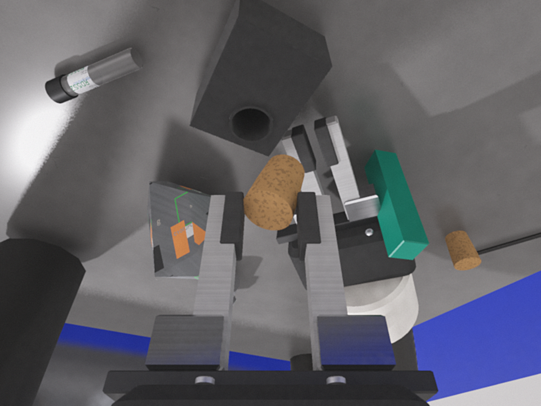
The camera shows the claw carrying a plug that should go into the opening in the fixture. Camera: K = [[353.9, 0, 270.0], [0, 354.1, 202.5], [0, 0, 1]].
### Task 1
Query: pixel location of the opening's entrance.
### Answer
[251, 125]
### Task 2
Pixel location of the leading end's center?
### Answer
[285, 171]
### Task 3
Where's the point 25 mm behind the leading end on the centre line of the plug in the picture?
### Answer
[270, 204]
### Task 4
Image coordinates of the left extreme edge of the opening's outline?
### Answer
[231, 125]
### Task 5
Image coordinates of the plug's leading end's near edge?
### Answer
[286, 154]
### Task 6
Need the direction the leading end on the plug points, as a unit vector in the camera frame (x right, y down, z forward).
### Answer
[0.29, -0.64, 0.71]
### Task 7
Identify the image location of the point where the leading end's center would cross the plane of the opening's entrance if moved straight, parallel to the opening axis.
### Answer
[282, 129]
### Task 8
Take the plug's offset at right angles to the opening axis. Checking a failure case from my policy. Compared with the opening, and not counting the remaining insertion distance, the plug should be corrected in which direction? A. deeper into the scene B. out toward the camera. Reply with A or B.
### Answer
B
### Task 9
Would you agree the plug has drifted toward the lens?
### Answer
No
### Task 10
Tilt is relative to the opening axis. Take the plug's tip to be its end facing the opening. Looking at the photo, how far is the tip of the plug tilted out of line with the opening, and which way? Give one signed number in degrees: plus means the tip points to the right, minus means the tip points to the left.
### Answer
18°
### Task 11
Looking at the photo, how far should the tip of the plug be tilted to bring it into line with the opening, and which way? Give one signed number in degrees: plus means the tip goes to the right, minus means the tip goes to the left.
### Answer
-18°
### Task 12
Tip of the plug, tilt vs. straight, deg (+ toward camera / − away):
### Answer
-8°
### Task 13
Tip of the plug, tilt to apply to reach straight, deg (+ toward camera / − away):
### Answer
8°
